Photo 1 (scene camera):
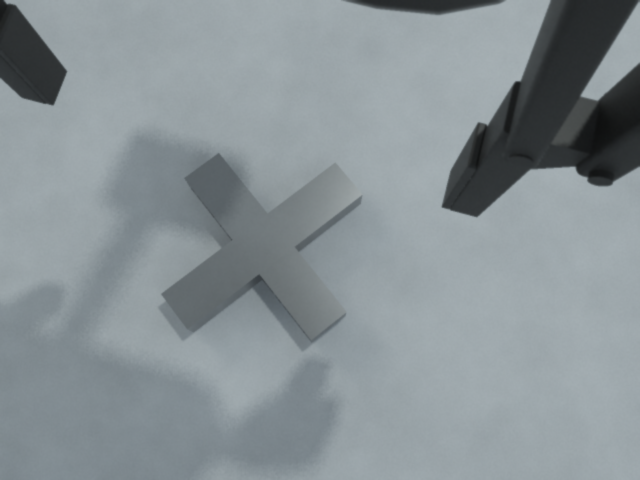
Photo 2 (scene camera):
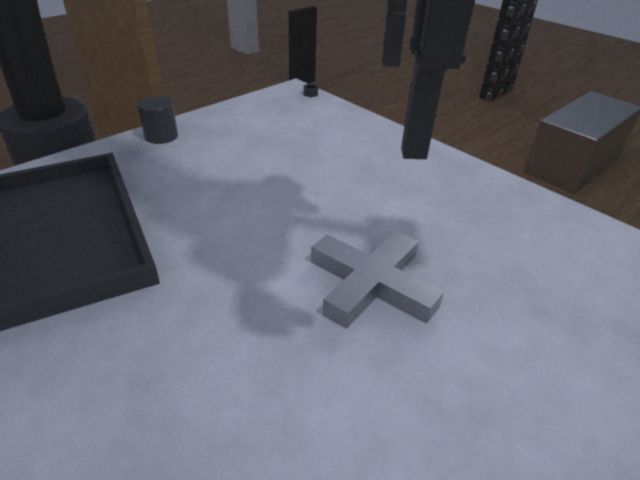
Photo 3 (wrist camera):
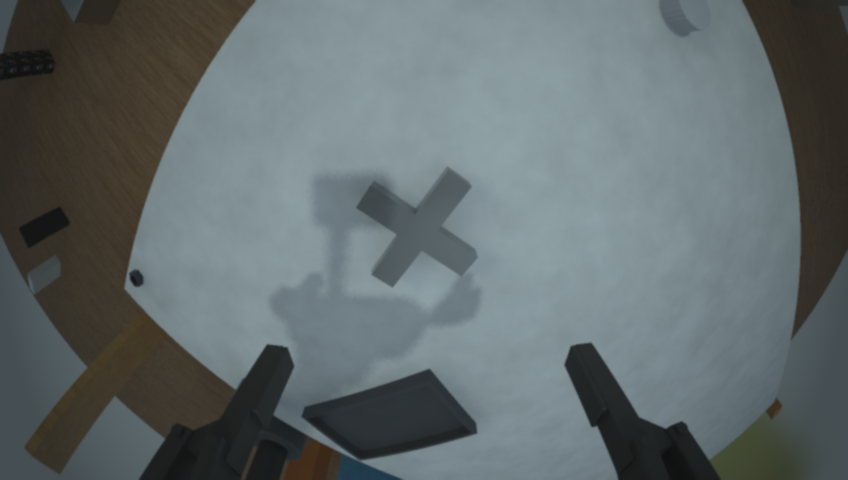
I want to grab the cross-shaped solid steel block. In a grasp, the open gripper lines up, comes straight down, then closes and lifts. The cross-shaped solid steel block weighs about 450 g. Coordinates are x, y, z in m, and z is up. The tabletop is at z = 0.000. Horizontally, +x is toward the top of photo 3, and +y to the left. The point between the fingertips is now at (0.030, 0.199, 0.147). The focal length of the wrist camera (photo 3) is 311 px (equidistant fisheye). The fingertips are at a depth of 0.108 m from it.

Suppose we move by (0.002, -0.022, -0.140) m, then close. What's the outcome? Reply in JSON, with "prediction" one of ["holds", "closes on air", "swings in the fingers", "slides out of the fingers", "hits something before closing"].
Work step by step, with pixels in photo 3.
Open fingertips: (387, 225) and (525, 224)
Their height above the table: 0.006 m
Way in: a finger hits the cross-shaped solid steel block at (384, 226).
Answer: {"prediction": "hits something before closing"}

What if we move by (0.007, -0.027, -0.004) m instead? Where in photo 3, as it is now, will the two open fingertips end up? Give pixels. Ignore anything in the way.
(356, 342) and (622, 329)

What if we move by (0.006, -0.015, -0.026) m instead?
(340, 308) and (579, 303)
